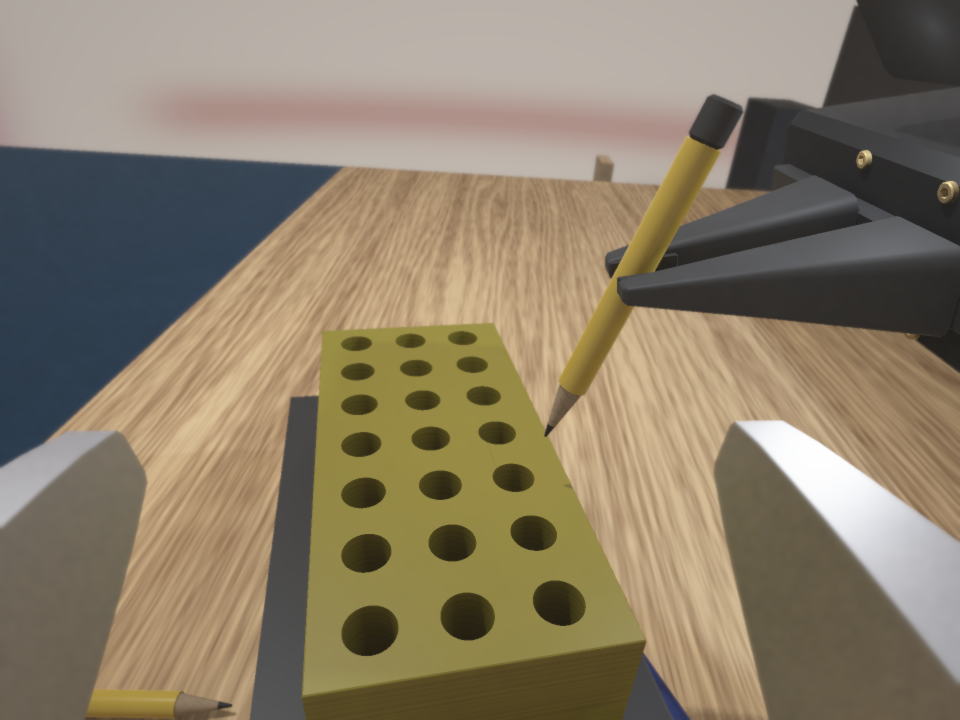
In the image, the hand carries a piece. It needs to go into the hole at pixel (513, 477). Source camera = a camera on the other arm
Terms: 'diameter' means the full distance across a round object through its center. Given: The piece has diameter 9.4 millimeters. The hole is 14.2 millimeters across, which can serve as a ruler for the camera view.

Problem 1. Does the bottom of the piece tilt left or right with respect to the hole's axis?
left
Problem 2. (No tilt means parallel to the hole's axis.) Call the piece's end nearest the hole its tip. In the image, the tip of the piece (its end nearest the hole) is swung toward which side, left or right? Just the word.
left
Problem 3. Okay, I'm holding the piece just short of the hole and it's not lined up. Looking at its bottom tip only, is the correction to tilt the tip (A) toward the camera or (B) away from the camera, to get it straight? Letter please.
B
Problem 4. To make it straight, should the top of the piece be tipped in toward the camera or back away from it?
It should be tipped 3 degrees in toward the camera.
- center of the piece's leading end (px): [545, 436]
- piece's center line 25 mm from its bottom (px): [578, 374]
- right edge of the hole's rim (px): [534, 480]
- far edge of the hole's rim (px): [515, 463]
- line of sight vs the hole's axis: 49 deg
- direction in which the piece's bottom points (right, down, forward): [-0.36, 0.81, 0.46]
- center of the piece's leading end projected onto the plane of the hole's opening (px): [539, 479]
